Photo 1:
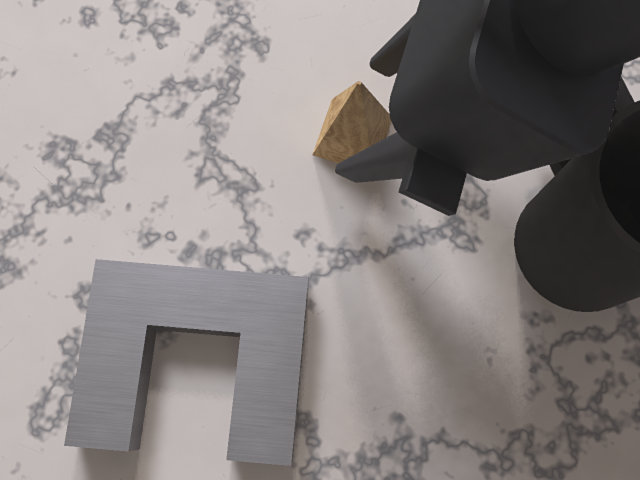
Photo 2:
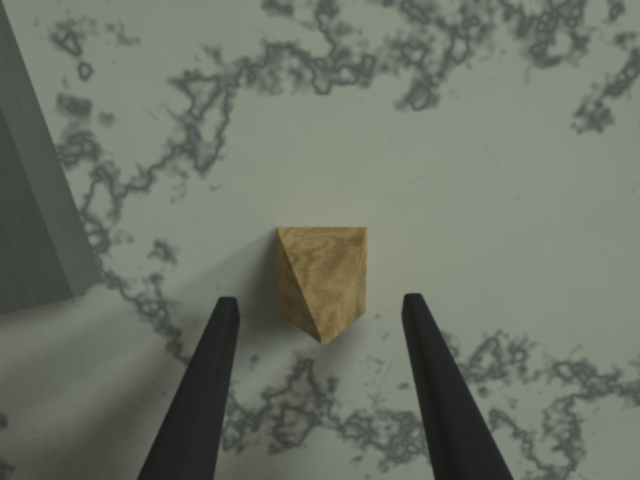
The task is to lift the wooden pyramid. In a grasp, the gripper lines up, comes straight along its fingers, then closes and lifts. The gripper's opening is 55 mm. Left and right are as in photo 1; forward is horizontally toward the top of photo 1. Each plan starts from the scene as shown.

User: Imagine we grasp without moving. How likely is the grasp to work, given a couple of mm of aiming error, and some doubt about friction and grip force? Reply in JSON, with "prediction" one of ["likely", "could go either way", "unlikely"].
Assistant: {"prediction": "likely"}

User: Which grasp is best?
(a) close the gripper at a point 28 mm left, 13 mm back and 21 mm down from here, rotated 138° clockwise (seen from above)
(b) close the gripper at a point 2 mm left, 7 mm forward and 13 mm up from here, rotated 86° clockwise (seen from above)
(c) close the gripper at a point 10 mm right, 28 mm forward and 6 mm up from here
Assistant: (b)

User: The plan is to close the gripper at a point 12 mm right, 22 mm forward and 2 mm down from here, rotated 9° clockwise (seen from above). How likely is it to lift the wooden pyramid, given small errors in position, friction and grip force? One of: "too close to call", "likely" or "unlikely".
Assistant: unlikely

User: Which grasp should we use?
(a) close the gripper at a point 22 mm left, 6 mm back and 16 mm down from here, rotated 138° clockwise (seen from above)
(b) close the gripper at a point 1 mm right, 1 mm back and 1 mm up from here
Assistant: (b)

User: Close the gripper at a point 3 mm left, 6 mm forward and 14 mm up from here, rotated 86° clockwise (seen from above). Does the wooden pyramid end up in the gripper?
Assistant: Yes

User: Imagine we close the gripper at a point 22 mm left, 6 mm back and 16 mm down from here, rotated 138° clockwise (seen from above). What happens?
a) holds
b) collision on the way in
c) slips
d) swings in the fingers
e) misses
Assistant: c

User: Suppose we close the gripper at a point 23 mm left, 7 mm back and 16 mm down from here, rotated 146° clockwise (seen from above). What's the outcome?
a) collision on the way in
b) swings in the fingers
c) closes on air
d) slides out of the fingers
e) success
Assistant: d

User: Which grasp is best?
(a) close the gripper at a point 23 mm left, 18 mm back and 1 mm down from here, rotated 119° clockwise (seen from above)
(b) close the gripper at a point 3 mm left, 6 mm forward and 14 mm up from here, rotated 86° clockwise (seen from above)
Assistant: (b)

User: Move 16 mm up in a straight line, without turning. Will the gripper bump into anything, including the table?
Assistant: No.

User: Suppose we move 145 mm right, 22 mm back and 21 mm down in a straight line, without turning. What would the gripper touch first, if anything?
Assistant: The mug
